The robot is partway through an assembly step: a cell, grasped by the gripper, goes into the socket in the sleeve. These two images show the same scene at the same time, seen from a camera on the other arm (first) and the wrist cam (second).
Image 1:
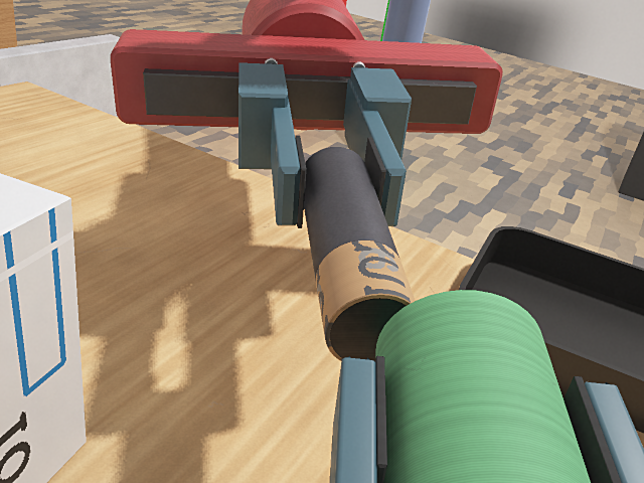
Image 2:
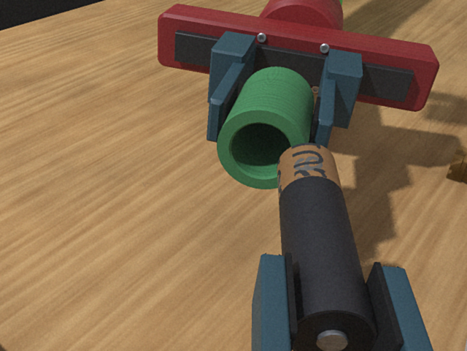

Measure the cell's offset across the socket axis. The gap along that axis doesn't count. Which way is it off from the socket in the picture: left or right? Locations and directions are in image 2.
Right

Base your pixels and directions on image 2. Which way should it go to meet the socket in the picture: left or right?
Left

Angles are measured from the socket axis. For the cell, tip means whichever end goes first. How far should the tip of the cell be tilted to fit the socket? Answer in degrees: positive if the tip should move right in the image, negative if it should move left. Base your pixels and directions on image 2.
+10°
